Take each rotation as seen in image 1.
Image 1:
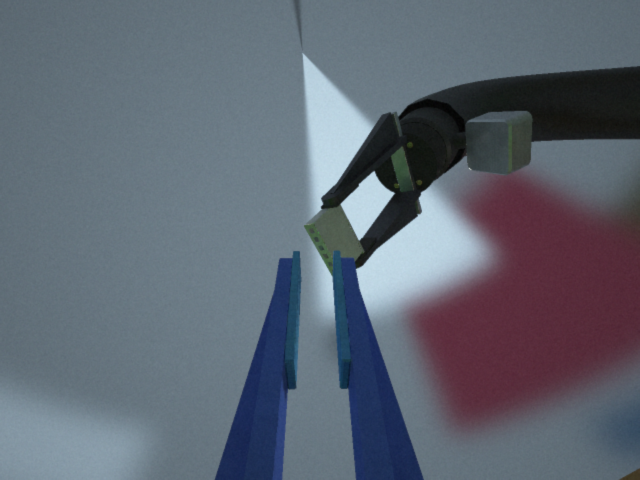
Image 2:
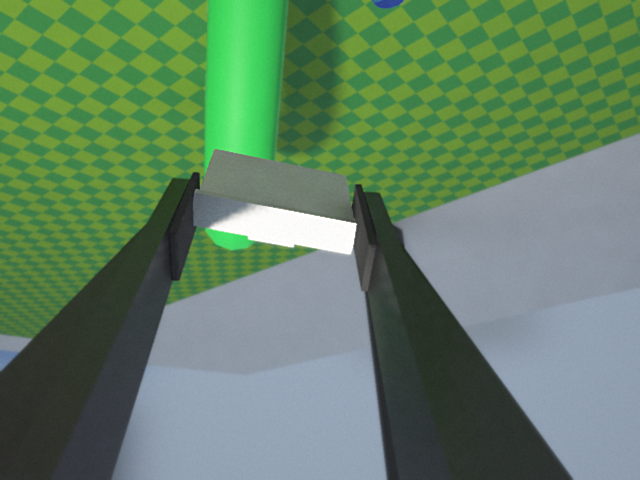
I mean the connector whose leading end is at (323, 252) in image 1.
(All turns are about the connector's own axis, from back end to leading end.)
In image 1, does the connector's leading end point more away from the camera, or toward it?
toward

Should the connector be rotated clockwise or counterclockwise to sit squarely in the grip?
clockwise
